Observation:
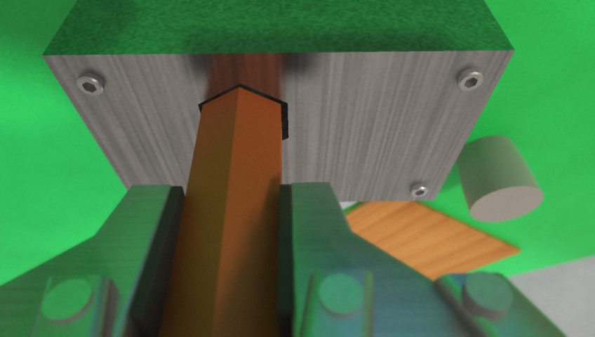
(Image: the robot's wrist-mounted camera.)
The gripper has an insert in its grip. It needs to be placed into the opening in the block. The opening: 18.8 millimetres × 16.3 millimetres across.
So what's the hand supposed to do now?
It's lined up and straight, so guide it straight in.
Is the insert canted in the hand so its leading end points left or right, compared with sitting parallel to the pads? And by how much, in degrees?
0°
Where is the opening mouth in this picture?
(245, 122)
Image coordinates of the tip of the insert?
(244, 120)
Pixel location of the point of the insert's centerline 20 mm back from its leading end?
(236, 211)
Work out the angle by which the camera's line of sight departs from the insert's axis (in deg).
46
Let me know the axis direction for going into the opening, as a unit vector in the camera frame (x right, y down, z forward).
[-0.02, -0.79, 0.61]
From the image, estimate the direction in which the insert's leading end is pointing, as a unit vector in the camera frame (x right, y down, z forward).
[-0.02, -0.79, 0.61]
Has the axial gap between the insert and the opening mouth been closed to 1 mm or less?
Yes
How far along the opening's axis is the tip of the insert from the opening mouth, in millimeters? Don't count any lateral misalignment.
0 mm
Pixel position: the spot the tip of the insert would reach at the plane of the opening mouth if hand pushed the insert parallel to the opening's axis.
(244, 120)
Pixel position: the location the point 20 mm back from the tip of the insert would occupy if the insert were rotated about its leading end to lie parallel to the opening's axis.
(236, 211)
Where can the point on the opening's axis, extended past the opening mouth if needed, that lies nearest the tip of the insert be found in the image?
(245, 122)
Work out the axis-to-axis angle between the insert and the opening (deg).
0
